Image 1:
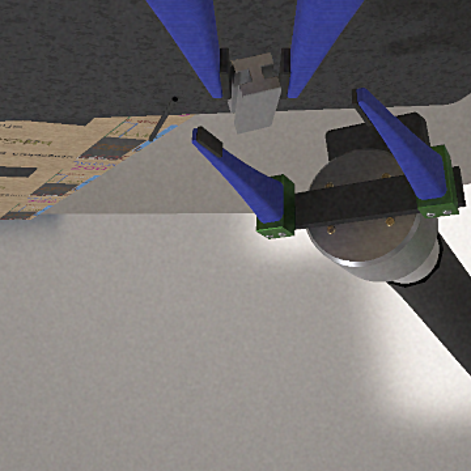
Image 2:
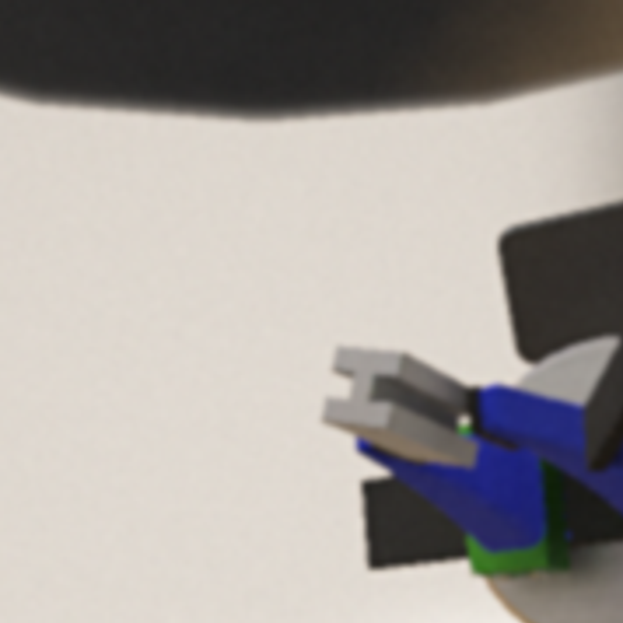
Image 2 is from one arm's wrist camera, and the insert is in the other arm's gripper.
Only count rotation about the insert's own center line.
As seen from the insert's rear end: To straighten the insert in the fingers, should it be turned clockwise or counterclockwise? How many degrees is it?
16 degrees clockwise

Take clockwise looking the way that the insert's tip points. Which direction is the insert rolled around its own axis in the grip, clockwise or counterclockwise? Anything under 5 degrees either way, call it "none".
Counterclockwise
